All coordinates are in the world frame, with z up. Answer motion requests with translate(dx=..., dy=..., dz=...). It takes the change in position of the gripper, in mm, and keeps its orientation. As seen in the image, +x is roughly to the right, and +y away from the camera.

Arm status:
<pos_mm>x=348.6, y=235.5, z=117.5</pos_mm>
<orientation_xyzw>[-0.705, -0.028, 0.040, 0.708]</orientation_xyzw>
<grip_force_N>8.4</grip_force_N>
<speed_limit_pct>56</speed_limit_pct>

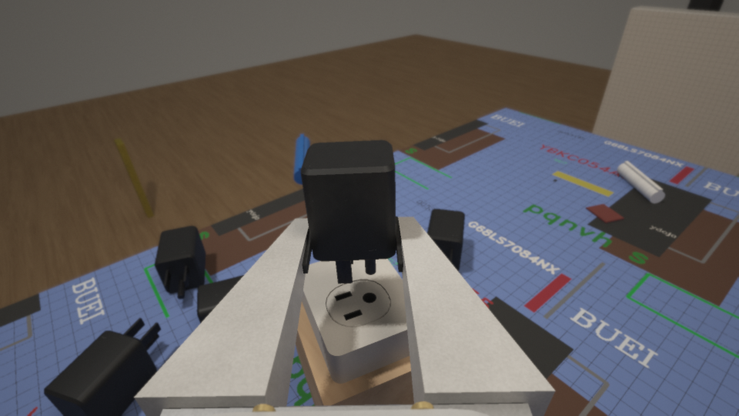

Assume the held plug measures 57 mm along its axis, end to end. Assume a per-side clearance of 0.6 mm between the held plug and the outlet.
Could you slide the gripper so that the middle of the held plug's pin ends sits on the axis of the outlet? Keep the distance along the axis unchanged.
translate(dx=-0.8, dy=1.2, dz=0.0)

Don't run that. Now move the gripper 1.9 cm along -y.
translate(dx=0.0, dy=-19.0, dz=0.0)
